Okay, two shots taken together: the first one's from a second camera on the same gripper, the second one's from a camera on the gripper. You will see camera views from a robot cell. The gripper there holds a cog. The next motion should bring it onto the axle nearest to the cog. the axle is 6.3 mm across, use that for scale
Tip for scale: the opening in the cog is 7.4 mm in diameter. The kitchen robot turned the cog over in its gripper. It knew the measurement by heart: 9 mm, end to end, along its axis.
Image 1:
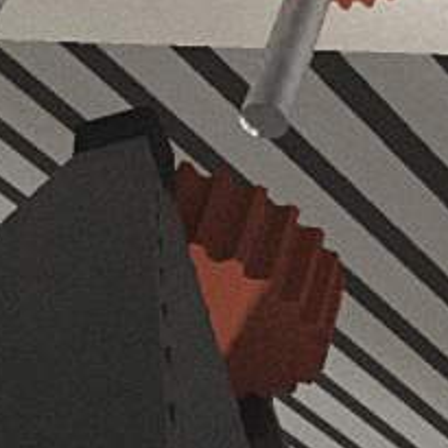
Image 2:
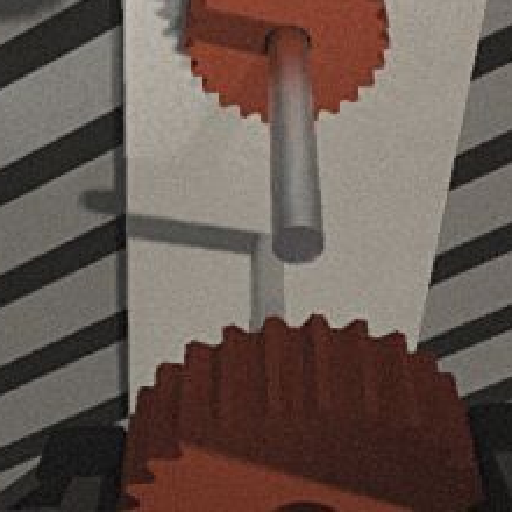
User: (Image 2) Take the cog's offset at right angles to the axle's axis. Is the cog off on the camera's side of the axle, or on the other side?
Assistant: the other side
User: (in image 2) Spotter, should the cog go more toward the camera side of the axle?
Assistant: Yes
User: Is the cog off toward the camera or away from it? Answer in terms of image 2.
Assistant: away
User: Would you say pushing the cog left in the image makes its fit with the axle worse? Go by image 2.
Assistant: Yes
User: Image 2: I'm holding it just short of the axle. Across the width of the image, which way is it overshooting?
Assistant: To the left.
